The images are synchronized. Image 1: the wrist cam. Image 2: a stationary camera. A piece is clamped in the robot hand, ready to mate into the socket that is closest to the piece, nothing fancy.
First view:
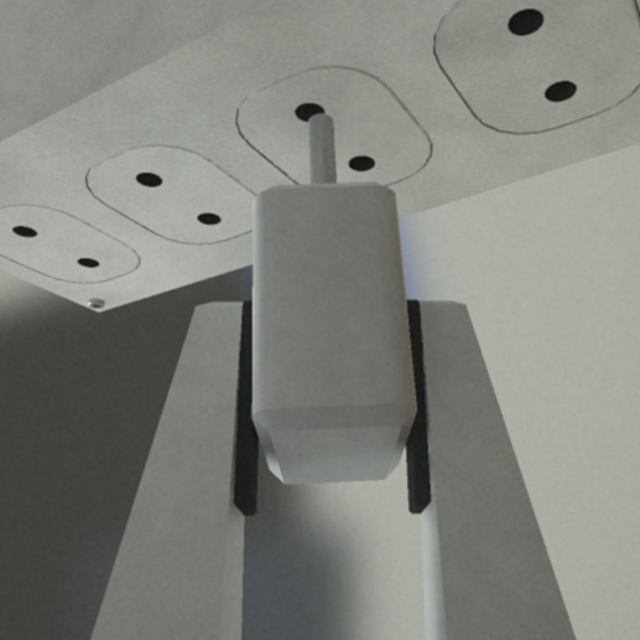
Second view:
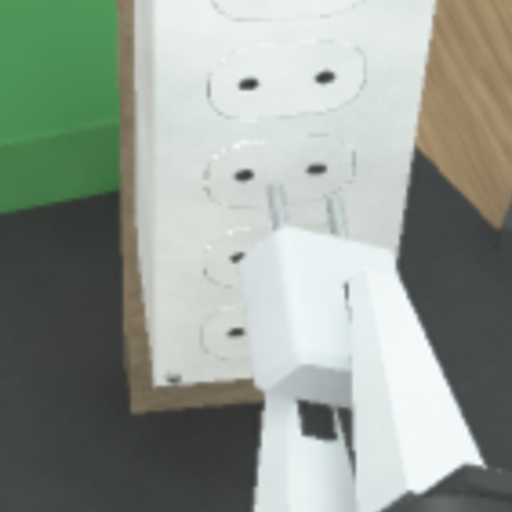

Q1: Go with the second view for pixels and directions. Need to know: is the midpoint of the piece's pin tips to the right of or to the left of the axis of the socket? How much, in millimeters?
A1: right, 5.4 mm

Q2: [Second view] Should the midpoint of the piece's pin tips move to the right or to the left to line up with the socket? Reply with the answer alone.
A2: left

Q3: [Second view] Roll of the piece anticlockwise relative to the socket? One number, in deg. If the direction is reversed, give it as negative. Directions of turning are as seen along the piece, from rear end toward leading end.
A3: -32

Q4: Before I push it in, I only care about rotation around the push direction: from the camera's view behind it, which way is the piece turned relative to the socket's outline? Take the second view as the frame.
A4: Clockwise

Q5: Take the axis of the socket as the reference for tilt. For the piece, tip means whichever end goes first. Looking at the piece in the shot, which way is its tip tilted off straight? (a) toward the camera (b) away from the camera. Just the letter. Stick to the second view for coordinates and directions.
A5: a

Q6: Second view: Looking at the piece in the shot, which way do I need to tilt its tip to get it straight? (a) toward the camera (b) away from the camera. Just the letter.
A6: b
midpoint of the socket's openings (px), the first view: (337, 139)
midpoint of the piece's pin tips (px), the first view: (321, 154)
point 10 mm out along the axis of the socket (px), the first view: (337, 182)
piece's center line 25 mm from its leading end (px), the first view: (327, 272)
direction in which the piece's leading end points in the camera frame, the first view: [-0.05, -0.90, 0.44]
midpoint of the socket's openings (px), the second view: (280, 172)
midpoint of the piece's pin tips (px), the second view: (304, 191)
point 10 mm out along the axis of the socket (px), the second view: (285, 204)
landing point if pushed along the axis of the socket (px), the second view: (300, 170)
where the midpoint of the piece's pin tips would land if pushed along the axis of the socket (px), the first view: (321, 124)
